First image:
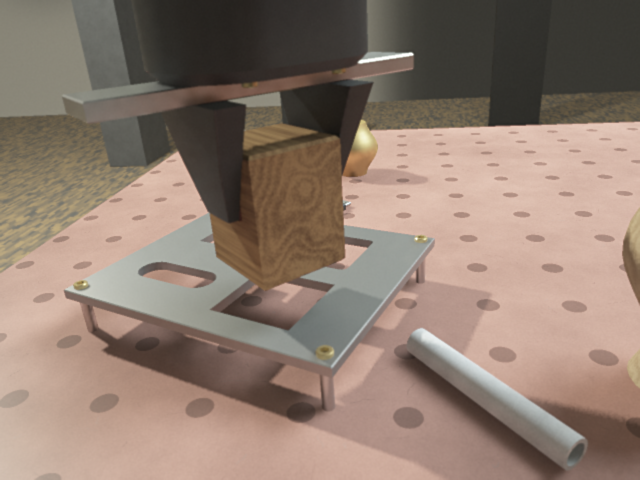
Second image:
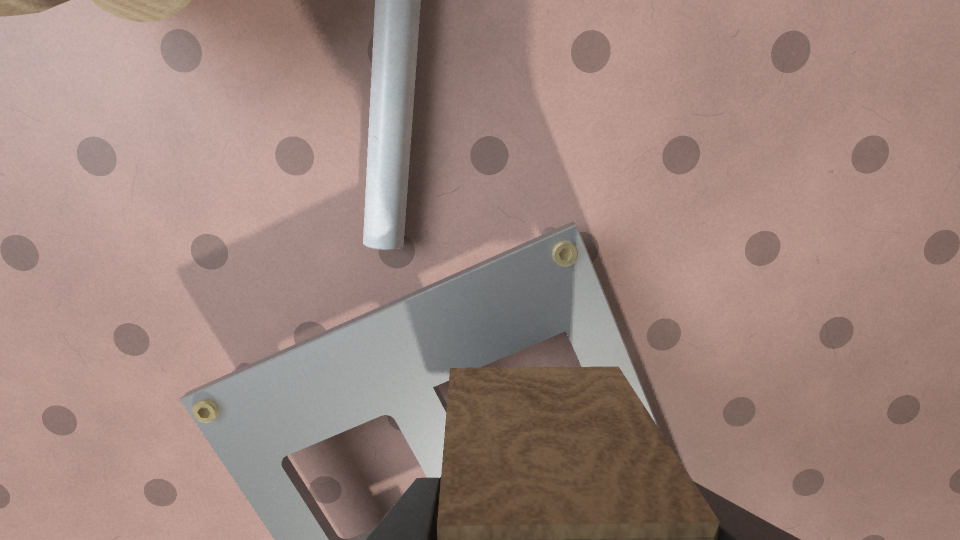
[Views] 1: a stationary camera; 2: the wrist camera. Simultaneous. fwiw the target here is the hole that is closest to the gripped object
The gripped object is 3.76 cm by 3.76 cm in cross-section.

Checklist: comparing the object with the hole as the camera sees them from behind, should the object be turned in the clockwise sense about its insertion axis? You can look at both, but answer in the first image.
No
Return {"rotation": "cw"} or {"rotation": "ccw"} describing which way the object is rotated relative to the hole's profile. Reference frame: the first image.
{"rotation": "cw"}
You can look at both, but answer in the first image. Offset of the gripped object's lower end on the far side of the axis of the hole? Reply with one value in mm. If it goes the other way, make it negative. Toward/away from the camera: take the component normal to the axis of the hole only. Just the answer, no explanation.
-5
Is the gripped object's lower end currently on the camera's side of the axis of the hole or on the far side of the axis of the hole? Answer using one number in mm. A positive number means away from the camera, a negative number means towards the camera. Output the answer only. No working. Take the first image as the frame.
-5
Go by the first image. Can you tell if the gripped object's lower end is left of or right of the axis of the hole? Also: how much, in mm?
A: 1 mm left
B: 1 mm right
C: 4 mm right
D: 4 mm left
C
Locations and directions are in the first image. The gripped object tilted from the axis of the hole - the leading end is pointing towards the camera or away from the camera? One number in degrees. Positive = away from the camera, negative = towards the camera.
0.0
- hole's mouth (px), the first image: (273, 296)
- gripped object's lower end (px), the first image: (280, 260)
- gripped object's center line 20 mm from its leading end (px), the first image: (275, 213)
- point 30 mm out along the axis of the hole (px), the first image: (266, 232)
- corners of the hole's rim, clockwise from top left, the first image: (209, 309), (262, 269), (334, 284), (288, 330)
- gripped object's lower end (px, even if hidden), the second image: (531, 438)
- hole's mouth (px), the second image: (526, 418)
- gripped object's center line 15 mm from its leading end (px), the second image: (540, 480)
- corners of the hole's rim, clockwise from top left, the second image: (432, 387), (566, 330), (617, 448), (491, 498)
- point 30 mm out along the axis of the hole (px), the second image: (542, 492)
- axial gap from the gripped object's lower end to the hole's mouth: 19 mm
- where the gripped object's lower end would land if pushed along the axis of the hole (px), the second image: (523, 397)
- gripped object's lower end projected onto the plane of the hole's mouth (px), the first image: (284, 301)
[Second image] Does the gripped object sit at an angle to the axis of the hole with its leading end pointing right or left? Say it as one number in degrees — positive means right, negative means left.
0.0
